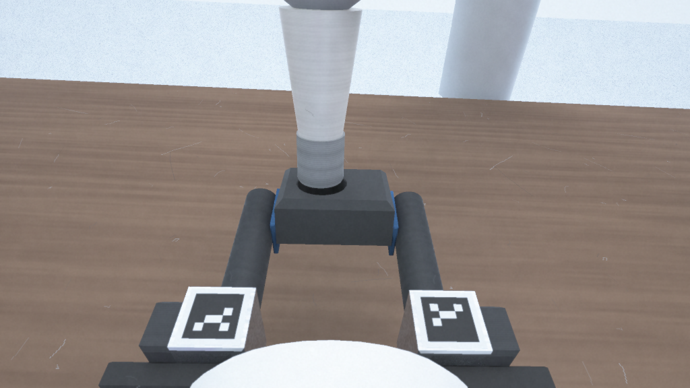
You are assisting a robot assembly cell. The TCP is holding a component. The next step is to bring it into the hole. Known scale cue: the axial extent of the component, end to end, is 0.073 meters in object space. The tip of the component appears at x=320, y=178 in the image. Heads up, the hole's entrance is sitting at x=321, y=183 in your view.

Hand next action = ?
It's lined up and straight, so push it straight in.
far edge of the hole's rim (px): x=321, y=172
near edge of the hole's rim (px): x=321, y=194
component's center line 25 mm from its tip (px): x=320, y=105
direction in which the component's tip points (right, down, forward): [-0.03, 0.88, 0.48]
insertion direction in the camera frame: [-0.03, 0.88, 0.48]
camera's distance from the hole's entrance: 13.4 cm
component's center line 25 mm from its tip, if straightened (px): x=320, y=105
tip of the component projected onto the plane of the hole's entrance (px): x=320, y=183
